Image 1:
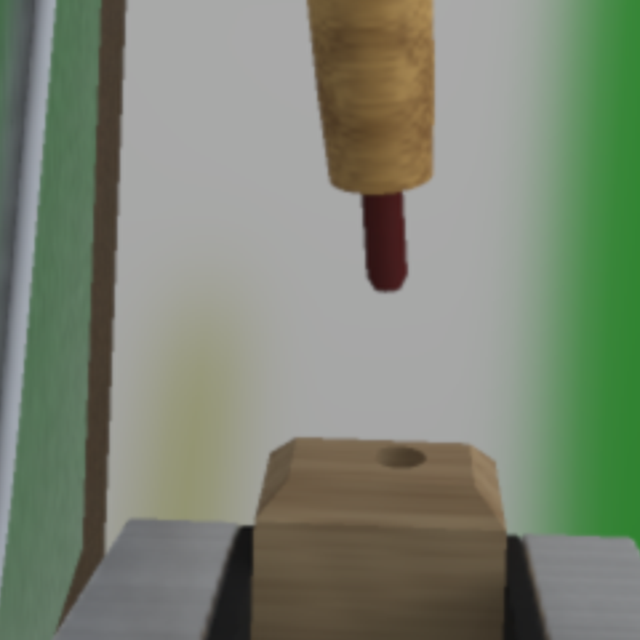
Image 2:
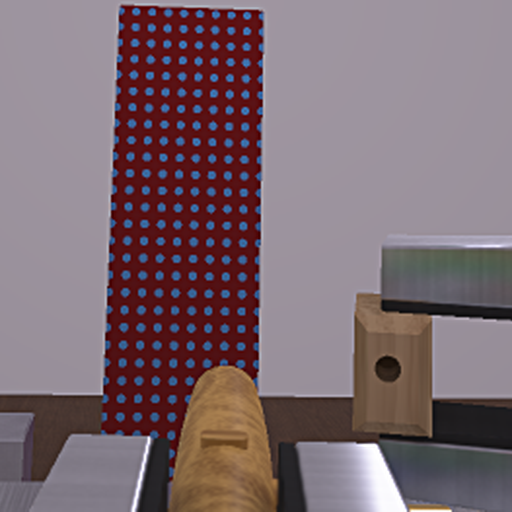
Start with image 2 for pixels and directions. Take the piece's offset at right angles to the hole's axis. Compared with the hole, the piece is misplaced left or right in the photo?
Left
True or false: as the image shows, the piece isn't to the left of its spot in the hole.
False
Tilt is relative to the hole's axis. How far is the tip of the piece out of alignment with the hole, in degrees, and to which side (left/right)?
7 degrees, left
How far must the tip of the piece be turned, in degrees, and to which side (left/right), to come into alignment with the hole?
7 degrees, right
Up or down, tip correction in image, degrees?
Down 5°
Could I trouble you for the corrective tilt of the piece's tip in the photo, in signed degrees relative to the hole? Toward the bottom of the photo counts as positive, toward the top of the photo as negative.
+5°
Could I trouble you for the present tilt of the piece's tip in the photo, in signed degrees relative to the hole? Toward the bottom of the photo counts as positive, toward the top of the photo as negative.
-5°
